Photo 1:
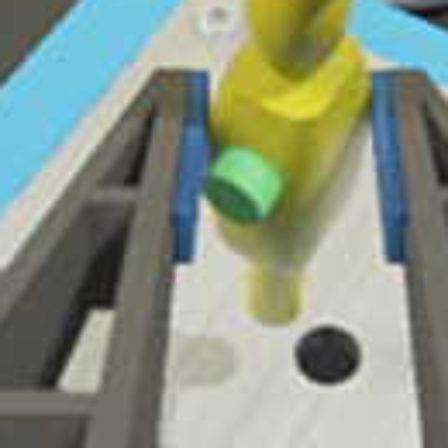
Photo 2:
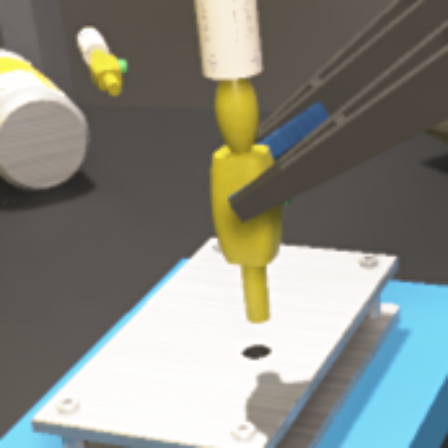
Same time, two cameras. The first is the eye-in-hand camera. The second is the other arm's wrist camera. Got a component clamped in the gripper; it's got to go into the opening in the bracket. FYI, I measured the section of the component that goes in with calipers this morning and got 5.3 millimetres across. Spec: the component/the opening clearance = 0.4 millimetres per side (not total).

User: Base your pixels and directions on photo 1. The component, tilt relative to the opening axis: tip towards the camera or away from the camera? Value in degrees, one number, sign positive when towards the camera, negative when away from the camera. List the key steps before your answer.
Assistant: If it were straight, the component would be seen about 30° from end-on
It's seen about 30° from end-on
Its upper end leans 30 - 30 = 0°
Answer: 0
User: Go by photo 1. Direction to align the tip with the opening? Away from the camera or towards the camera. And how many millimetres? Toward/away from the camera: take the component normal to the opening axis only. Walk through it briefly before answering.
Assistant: Photo 1: tip at (274, 302), opening at (328, 354)
Photo 2: tip at (258, 318), opening at (256, 351)
Let g be the gap along the axis, d the offset away from photo 1's camera, and s the offset to the right in photo 1
s ≈ -5.0 mm
In photo 1 it looks 4.3 mm out along the axis: 0.48 g + 0.88 d + 0.03 s = 4.3
In photo 2 it looks 6.8 mm out along the axis: 0.87 g - 0.04 d + 0.48 s = 6.8
Solving: g = 10.5 mm, d = -0.7 mm
Answer: away, 0.7 mm
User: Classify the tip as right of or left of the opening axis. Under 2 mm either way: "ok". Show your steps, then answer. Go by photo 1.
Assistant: Tip at (274, 302), opening at (328, 354)
Gap along the axis ≈ 10.4 mm
Pushed straight in, it lands at (275, 360)
Its miss has a component of 52.9 px left
Scale that way ≈ 10.68 px/mm
Offset = 52.9 / 10.68 = 5.0 mm
Answer: left
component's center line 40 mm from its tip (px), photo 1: (296, 18)
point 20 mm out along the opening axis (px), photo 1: (331, 238)
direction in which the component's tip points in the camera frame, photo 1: [-0.05, 0.69, 0.73]
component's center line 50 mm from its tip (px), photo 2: (232, 72)
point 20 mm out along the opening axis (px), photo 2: (247, 266)
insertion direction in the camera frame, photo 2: [0.05, 0.83, 0.55]
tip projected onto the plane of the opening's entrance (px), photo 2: (263, 362)
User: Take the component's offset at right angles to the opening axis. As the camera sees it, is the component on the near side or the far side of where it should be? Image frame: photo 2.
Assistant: the near side
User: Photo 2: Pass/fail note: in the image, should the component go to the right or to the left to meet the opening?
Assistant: To the left
